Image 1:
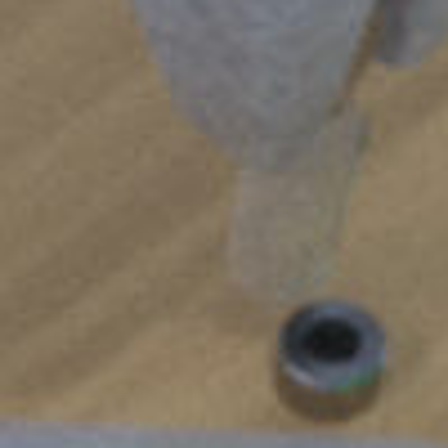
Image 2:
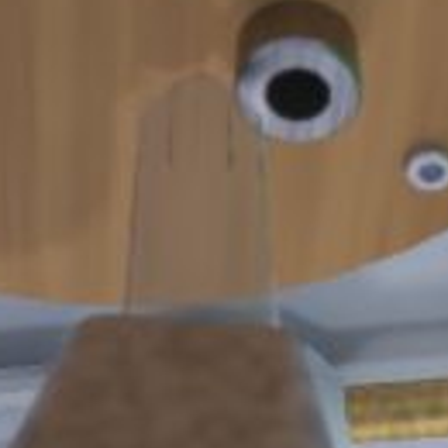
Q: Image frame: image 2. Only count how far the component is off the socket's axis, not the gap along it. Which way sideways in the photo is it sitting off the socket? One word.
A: left
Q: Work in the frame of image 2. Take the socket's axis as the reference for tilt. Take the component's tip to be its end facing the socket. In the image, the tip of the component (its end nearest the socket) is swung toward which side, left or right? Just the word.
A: left
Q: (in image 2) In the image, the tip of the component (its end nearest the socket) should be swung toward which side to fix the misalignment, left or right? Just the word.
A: right
